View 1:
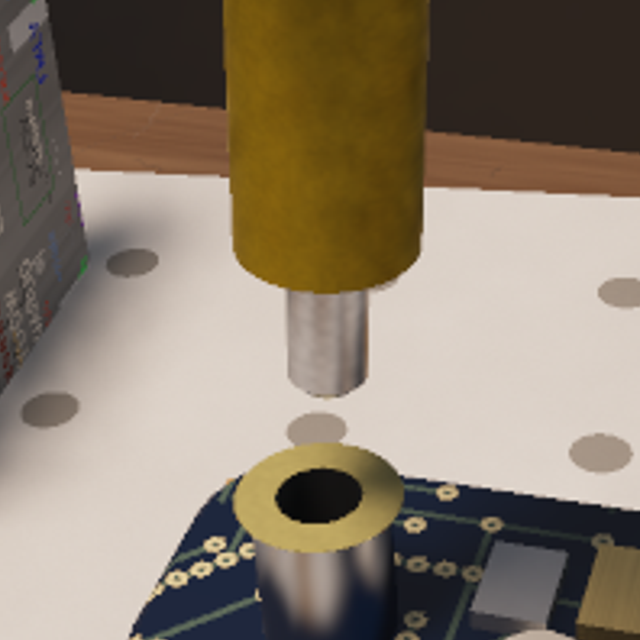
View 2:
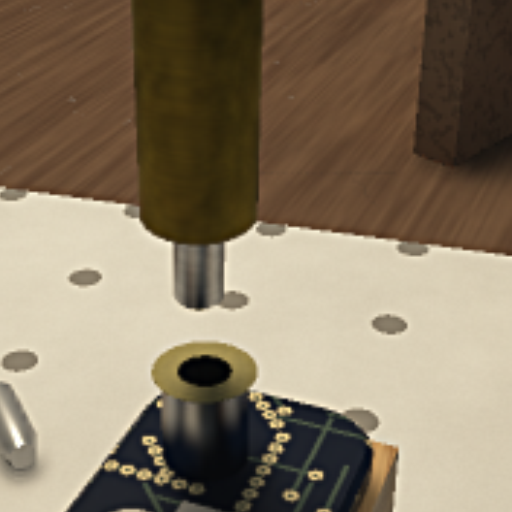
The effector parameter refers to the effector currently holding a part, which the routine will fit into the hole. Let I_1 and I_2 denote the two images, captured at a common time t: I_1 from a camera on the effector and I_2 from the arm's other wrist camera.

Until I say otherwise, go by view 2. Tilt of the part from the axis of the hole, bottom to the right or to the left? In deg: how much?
0°
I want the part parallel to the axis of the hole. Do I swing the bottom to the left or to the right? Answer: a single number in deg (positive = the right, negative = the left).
0
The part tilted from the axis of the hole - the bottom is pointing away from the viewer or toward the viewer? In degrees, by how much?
4° away
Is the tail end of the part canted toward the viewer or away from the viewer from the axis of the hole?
toward
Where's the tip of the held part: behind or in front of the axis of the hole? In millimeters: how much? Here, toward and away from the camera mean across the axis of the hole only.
1 mm in front
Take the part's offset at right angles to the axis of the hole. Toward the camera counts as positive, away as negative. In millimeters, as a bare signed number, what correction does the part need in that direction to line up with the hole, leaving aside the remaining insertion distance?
-1
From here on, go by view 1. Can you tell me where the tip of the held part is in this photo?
(328, 381)
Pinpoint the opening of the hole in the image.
(319, 496)
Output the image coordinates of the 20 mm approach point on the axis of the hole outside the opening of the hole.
(296, 258)
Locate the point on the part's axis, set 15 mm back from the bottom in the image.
(327, 188)
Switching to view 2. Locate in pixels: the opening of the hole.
(204, 371)
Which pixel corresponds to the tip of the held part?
(199, 300)
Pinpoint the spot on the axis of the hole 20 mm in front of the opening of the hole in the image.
(202, 215)
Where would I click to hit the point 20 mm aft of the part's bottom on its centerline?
(198, 135)
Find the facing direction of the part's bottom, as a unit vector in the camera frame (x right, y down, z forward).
[0.00, 0.83, 0.55]
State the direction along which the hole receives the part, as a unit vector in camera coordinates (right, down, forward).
[0.01, 0.87, 0.50]
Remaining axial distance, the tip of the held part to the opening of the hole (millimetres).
10 mm
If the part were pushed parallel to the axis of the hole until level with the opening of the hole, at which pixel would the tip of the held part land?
(200, 378)
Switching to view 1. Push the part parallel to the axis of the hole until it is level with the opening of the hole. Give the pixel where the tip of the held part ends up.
(338, 498)
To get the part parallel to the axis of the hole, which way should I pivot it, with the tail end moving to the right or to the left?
left
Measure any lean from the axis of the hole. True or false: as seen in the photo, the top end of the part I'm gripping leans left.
False
